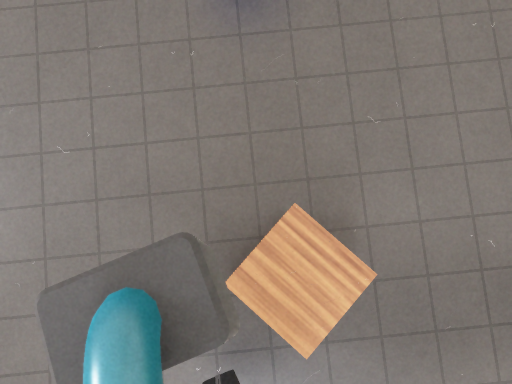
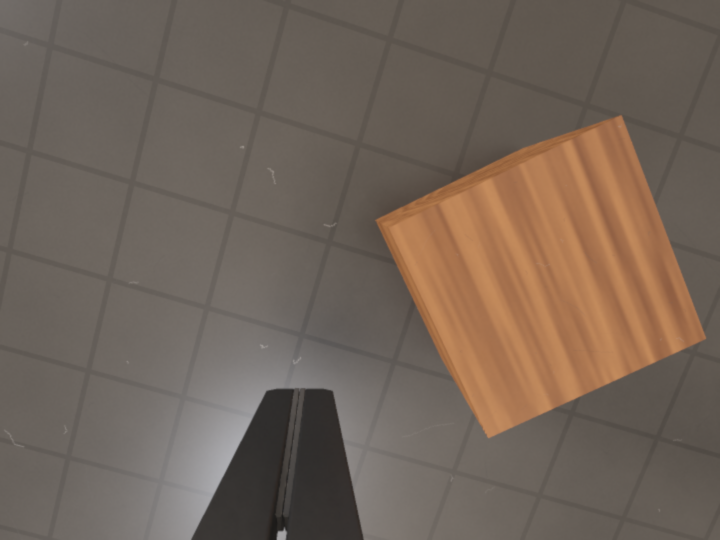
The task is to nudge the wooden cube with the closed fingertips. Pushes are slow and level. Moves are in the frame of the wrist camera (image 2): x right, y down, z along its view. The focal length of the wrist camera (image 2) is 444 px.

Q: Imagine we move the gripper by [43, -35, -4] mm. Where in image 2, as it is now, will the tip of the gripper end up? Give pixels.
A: [472, 258]

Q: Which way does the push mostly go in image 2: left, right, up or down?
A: right

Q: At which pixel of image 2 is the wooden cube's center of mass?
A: [508, 267]

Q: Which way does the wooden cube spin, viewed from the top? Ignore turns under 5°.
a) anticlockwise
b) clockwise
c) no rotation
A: b
